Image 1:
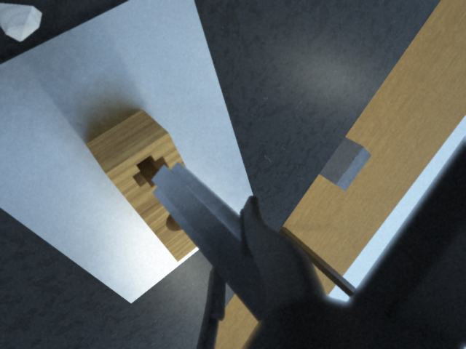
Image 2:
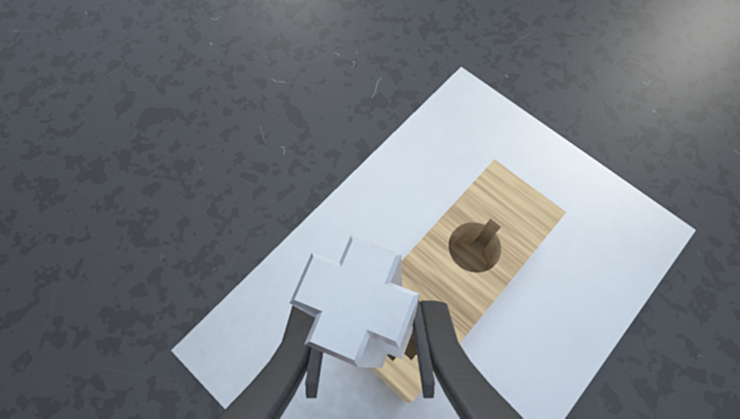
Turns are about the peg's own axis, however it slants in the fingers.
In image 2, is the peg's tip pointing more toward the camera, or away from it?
Away
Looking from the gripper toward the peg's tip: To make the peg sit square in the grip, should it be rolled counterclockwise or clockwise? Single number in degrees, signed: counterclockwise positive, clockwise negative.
22
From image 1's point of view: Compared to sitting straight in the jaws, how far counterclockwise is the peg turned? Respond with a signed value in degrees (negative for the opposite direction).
-22
